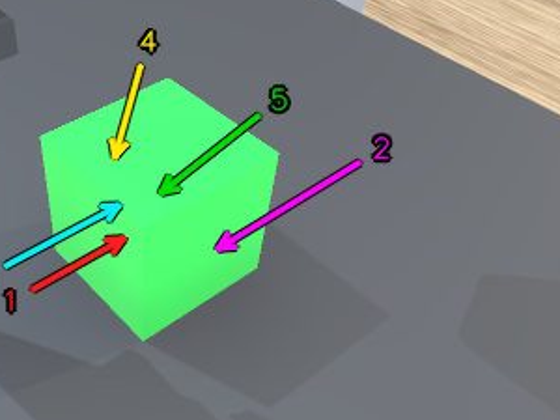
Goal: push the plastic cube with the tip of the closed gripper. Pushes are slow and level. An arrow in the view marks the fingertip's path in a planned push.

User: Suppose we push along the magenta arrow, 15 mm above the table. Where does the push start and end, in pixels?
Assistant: From [359, 162] to [218, 248]

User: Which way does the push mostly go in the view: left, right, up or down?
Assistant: left

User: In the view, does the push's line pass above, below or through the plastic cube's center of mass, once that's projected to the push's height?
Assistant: Below it

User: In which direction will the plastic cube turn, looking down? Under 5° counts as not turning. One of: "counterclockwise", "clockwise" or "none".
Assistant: clockwise
